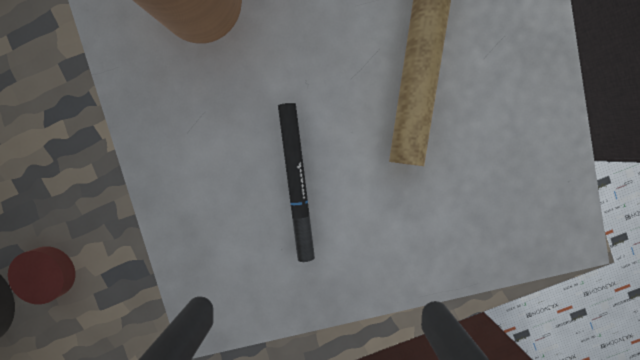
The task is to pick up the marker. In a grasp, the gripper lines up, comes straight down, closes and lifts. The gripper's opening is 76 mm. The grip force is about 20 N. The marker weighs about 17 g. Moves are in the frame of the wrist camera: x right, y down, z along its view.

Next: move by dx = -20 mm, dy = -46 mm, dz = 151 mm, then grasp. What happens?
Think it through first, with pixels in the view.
Open fingertips: (255, 182) and (338, 184)
Their height above the table: 5 mm
Way in: clear.
The fingers overlap it by 11 mm from their tips.
Width at the pads: 16 mm
Once gripped, the pads press on it about 5° from head-on.
Weight: about 17 g
Center of mass: (296, 184), 0 mm horizontally from the middle of where it's gripped
The pads can hold that.
Answer: It's held firmly, and lifts cleanly.

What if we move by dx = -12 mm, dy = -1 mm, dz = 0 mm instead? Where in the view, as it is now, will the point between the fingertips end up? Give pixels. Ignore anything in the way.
(285, 311)
